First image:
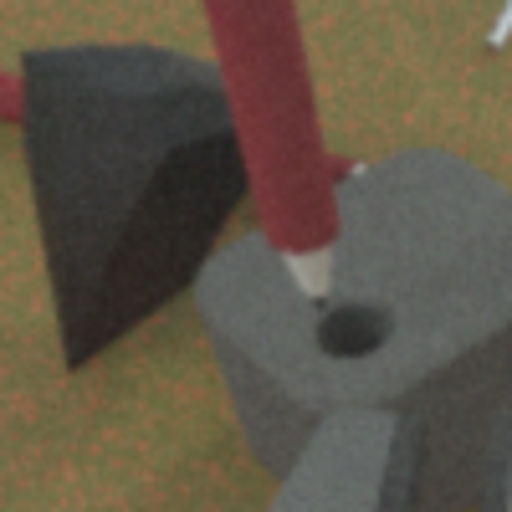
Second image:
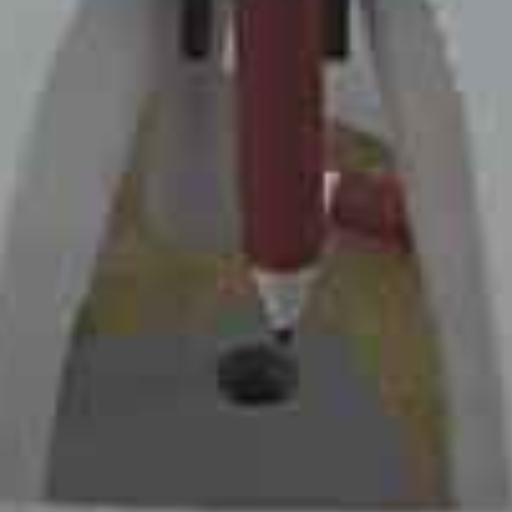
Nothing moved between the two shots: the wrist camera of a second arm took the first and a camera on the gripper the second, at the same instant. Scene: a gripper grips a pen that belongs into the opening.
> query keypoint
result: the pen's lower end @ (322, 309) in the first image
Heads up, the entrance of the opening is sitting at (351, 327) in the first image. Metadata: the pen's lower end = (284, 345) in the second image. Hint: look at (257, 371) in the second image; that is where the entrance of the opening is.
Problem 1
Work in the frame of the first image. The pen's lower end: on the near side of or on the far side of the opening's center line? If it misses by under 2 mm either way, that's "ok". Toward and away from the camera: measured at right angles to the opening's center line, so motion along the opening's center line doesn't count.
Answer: ok
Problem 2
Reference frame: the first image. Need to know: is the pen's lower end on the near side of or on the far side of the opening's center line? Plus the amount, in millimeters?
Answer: near side, 0.2 mm
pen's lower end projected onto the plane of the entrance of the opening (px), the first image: (328, 333)
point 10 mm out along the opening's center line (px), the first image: (340, 282)
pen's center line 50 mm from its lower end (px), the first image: (259, 42)
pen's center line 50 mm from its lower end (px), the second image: (278, 34)
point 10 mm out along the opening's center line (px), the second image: (256, 320)
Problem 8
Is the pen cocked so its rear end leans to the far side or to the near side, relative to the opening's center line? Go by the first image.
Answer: near side
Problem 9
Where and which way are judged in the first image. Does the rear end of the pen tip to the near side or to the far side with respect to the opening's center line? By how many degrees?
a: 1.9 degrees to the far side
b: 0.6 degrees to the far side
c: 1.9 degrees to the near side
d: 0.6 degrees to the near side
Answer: c
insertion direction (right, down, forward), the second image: [-0.01, 0.87, 0.50]
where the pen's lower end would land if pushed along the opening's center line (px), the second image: (284, 372)
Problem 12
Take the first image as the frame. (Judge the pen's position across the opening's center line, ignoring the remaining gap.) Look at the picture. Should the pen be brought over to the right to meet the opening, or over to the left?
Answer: right
